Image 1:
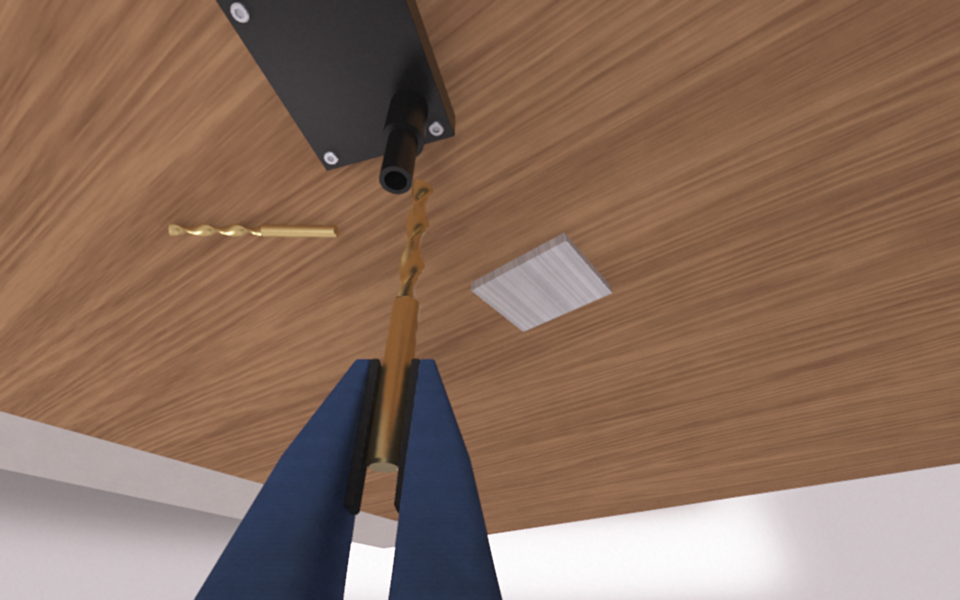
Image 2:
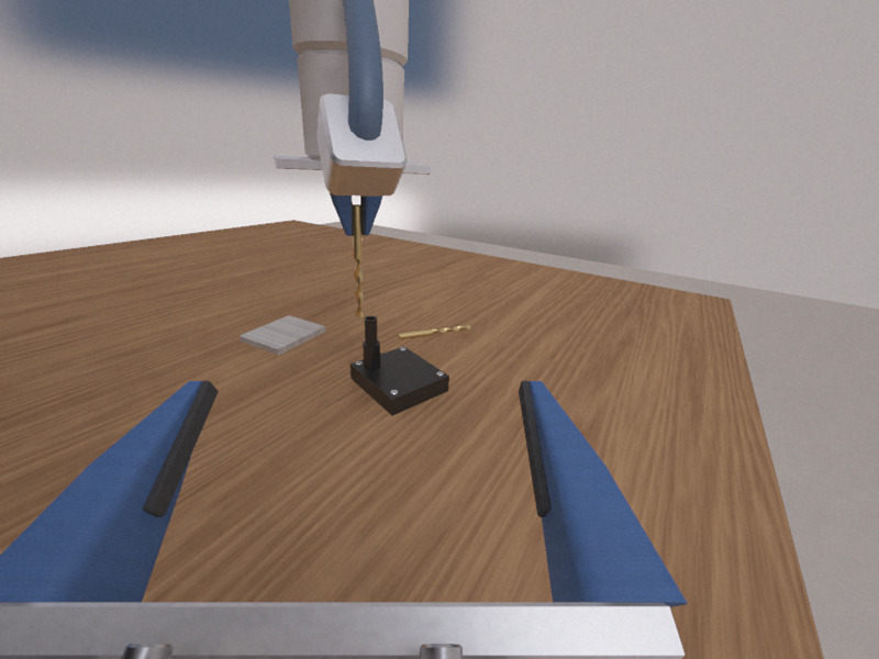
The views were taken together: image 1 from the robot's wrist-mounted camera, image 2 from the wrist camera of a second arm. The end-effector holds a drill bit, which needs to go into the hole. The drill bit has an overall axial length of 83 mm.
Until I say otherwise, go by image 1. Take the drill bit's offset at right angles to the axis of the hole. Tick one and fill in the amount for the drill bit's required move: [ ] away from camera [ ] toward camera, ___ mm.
Away from camera, 3 mm
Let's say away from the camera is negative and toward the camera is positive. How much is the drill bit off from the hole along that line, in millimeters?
+3 mm
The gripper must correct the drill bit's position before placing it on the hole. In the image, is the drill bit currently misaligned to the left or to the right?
To the right
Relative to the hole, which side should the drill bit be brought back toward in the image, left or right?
Left
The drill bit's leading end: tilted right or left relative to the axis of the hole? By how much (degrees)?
right, 1°
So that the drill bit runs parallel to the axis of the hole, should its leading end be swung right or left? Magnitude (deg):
left, 1°
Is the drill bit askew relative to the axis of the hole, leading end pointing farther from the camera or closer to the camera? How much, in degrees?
farther, 1°
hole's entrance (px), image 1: (395, 180)
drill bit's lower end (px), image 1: (423, 185)
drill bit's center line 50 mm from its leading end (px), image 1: (404, 317)
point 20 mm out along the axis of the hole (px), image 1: (387, 224)
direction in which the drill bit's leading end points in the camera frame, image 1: [0.00, -0.76, 0.65]
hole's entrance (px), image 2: (370, 318)
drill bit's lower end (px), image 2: (359, 316)
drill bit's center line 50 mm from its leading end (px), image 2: (357, 252)
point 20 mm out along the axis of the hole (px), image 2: (369, 294)
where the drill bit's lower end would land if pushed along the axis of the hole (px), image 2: (359, 319)
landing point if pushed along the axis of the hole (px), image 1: (424, 179)
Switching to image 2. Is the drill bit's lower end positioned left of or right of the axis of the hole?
left
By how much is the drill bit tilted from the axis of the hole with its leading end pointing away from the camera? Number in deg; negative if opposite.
1
